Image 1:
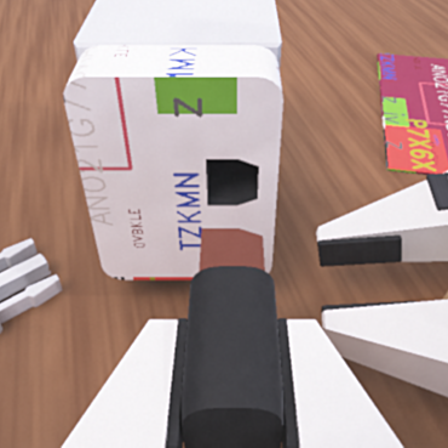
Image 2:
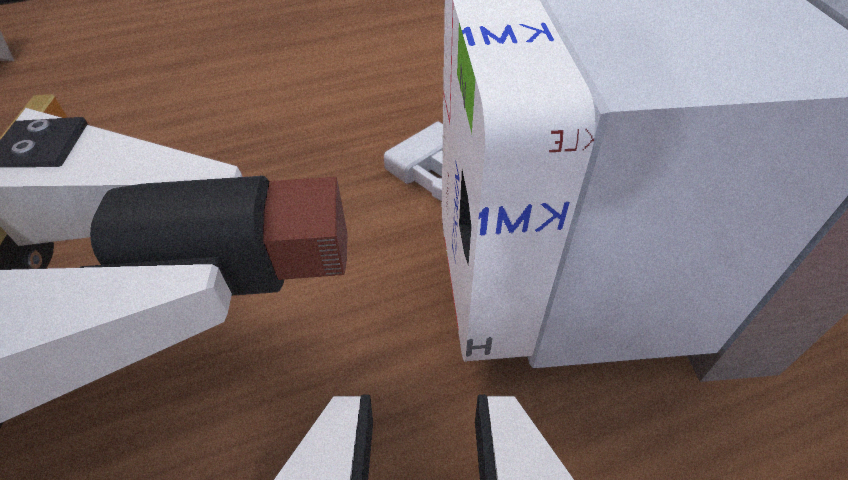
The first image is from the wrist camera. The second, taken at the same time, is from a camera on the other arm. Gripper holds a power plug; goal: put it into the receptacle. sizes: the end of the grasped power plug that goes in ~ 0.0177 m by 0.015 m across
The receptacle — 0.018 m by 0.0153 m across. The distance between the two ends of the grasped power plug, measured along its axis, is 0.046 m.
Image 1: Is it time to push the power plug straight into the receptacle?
Yes. It's lined up and straight, so guide it straight in.
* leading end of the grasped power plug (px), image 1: [232, 252]
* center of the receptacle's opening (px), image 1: [232, 183]
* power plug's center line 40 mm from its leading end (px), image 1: [232, 408]
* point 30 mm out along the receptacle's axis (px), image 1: [232, 261]
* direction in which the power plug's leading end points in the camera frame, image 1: [0.00, -0.61, 0.79]
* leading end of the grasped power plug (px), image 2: [341, 230]
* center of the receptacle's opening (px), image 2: [464, 221]
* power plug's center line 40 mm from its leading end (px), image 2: [153, 243]
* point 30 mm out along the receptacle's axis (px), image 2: [327, 231]
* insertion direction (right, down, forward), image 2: [1.00, -0.07, 0.04]
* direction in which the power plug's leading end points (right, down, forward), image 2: [1.00, -0.07, 0.04]
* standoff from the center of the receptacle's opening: 27 mm
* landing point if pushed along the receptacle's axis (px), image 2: [464, 221]
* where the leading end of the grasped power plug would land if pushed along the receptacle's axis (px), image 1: [232, 183]
